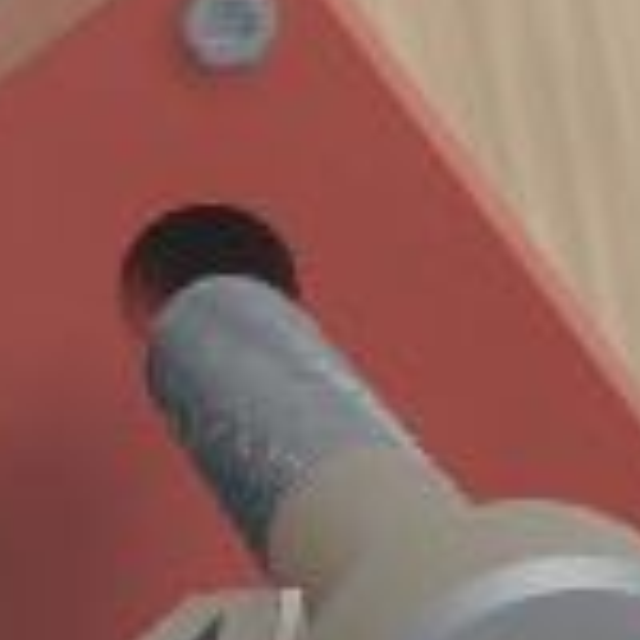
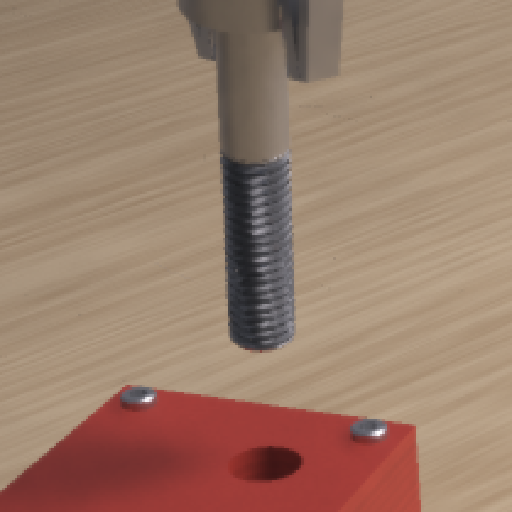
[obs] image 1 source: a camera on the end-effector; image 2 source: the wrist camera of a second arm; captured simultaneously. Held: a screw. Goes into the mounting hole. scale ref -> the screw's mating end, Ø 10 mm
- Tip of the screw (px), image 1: (224, 355)
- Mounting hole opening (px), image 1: (208, 292)
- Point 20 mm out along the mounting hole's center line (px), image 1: (221, 378)
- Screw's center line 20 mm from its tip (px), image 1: (308, 465)
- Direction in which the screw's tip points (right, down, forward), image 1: [-0.29, -0.31, 0.91]
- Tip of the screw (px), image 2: (262, 334)
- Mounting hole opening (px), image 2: (265, 463)
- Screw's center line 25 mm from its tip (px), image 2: (256, 187)
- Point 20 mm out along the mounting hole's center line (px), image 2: (252, 344)
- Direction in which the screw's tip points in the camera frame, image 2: [-0.04, 0.78, 0.62]
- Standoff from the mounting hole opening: 21.2 mm
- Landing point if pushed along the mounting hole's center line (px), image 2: (275, 461)
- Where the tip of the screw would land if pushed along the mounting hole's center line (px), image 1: (210, 266)
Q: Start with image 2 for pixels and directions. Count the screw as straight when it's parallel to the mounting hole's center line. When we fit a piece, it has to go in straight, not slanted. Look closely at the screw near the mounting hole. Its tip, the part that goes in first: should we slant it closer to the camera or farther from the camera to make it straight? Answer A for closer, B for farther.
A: A
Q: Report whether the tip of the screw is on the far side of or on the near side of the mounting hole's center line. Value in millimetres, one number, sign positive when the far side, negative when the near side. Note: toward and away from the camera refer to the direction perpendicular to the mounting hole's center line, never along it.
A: 0.5
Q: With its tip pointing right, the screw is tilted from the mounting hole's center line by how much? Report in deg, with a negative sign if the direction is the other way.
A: -3
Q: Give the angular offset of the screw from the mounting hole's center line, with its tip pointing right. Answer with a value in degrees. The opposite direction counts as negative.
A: -3
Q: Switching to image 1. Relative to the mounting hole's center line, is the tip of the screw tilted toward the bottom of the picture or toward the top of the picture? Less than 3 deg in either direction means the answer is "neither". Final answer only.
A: neither
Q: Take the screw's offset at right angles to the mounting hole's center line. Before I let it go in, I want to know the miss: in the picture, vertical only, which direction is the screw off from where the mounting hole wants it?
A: Up
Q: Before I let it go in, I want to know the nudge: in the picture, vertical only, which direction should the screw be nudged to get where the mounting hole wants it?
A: Down
